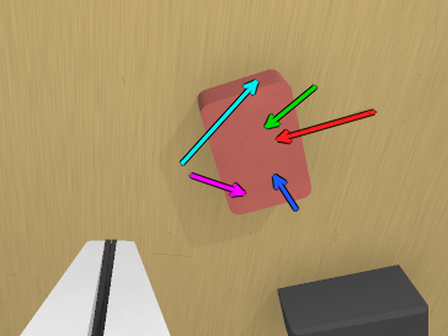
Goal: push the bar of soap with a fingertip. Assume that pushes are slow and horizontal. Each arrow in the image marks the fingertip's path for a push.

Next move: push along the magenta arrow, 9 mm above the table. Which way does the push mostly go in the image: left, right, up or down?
right

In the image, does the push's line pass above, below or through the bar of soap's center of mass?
Below it

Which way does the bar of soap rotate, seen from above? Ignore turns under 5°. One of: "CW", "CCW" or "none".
CCW
